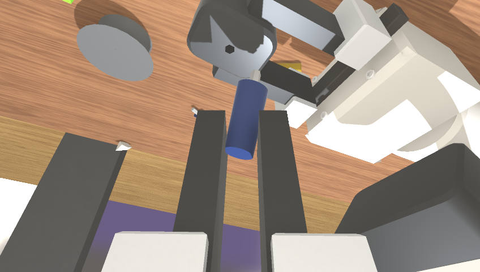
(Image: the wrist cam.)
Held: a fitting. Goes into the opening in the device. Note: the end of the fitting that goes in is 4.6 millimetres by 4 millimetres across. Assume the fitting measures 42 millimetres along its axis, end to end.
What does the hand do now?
Tilt the fitting's back end 7° right and 5° closer to the camera, pivoting on its tip. Roll it 11° clockwise, as seen from its back end. Move the fitting 0.013 m left and 0.004 m closer to the camera. Then push it straight in.
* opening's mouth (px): (229, 49)
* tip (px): (256, 73)
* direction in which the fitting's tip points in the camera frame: [0.18, -0.80, 0.57]
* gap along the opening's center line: 0.010 m
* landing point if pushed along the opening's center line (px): (256, 59)
